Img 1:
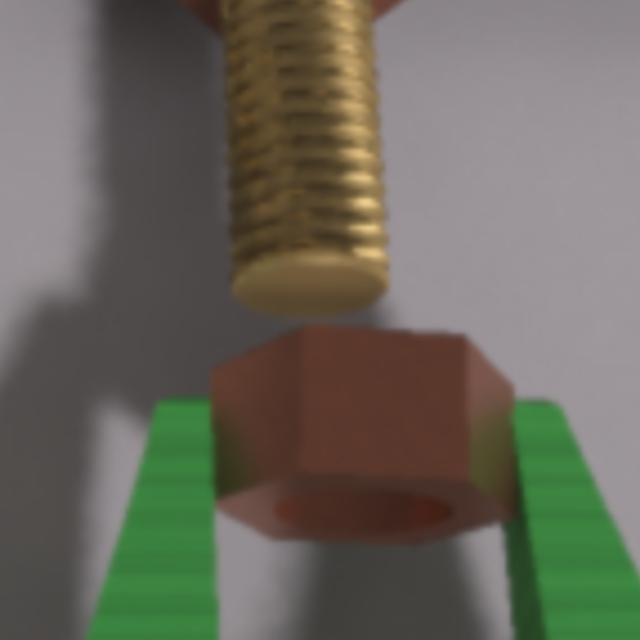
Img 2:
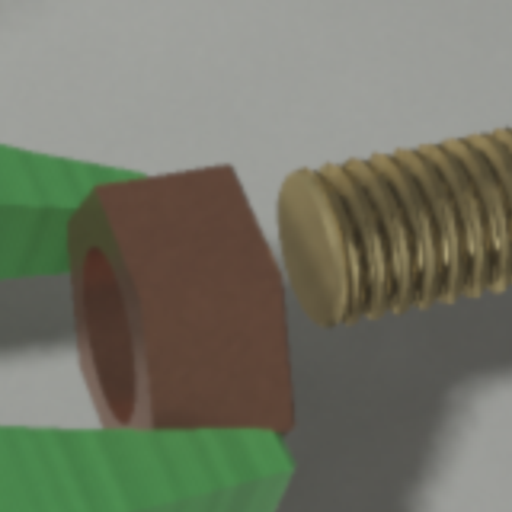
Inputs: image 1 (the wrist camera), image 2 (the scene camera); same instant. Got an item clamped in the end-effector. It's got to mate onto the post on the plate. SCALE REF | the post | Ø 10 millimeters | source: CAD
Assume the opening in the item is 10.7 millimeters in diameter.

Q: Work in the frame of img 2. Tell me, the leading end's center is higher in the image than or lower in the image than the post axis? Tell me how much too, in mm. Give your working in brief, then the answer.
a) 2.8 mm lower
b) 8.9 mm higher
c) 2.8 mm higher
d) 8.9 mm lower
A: Leading end at [246, 311], post at [305, 250]
Gap along the axis ≈ 4.9 mm
Pushed straight on, it lands at [324, 295]
Its miss has a component of 47.3 px toward the bottom of the picture
Scale that way ≈ 16.82 px/mm
Offset = 47.3 / 16.82 = 2.8 mm
Final answer: a
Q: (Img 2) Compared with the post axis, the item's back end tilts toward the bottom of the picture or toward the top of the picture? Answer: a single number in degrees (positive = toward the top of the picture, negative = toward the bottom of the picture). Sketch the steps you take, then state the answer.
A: Leading end at [246, 311]
10 mm back along its center line: [84, 339]
If it were straight, that would be at [86, 345]
The difference has a component of 6.8 px toward the top of the picture
At about 17.11 px/mm, that's 6.8 / 17.11 = 0.4 mm
Its back end leans asin(0.4 / 10) = 2° that way, so its leading end points toward the bottom of the picture
Final answer: +2
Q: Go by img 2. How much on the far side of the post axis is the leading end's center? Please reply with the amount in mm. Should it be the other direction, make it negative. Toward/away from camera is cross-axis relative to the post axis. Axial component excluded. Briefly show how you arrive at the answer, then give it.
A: Img 2: leading end at [246, 311], post at [305, 250]
Img 1: leading end at [364, 373], post at [311, 291]
Let g be the gap along the axis, d the offset away from img 2's camera, and s the offset downward in img 2
s ≈ 2.8 mm
In img 2 it looks 4.2 mm out along the axis: 0.95 g + 0.32 d = 4.2
In img 1 it looks 3.0 mm across the axis (right is positive): -0.74 d + 0.67 s = 3.0
Solving: g = 4.9 mm, d = -1.5 mm
Final answer: -1.5
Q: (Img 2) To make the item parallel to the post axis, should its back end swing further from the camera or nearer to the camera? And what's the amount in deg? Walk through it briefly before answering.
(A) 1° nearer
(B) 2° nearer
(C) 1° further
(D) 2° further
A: If it were straight, the item would be seen about 72° from end-on
It's seen about 74° from end-on
Its back end leans 74 - 72 = 2° further from the camera, so its leading end points nearer to the camera
Final answer: B
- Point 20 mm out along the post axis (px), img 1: [323, 622]
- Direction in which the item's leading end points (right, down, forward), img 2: [0.98, -0.15, 0.14]
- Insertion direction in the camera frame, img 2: [0.97, -0.18, 0.18]
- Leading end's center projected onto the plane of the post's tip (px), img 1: [360, 296]
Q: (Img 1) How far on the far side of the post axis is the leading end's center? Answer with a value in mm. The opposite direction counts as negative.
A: +1.1
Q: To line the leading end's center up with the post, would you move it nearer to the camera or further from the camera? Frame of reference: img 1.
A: Nearer
